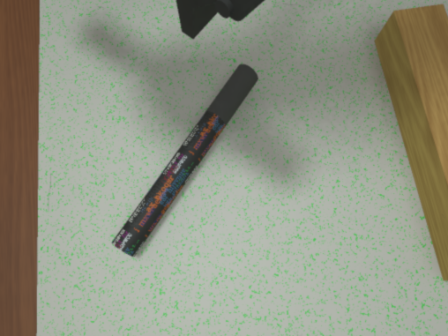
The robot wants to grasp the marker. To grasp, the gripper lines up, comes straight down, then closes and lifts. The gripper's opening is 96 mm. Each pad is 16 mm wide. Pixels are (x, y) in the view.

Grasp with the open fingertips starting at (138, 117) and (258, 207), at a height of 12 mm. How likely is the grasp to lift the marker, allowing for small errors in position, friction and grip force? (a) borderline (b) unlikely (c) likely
a
